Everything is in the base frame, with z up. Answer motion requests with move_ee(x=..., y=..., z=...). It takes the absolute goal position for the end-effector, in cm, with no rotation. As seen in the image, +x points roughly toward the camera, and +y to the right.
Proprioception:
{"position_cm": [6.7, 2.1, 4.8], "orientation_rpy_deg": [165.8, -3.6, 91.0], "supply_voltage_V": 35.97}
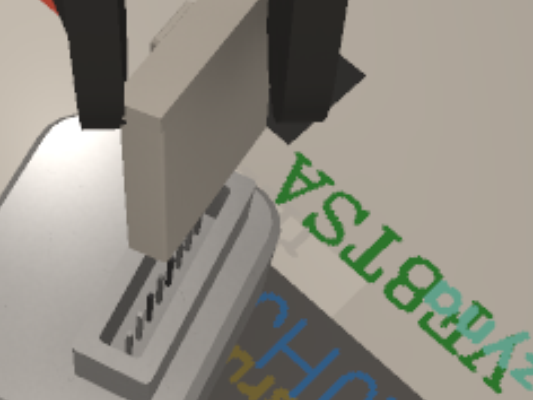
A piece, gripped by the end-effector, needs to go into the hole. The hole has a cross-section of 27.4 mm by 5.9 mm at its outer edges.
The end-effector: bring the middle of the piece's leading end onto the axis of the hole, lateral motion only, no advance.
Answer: move_ee(x=7.5, y=1.7, z=4.8)
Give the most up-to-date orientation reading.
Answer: [165.8, -3.6, 91.0]
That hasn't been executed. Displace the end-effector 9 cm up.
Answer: move_ee(x=6.7, y=2.1, z=13.8)
